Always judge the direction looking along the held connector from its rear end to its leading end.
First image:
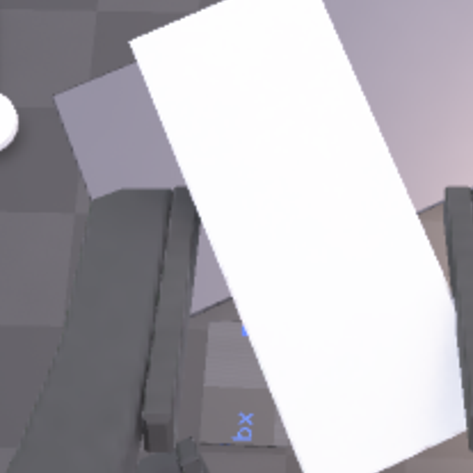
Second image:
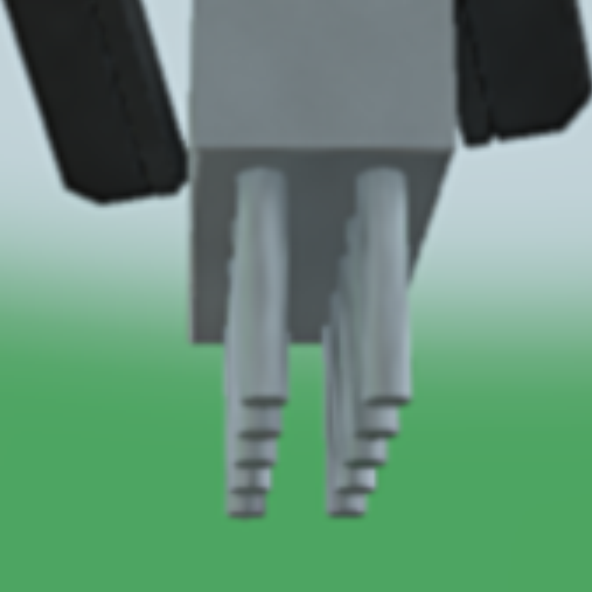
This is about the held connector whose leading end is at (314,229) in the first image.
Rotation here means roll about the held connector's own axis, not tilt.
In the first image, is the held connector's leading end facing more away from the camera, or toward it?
away

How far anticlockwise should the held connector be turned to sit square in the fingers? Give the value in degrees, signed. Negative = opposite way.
-24
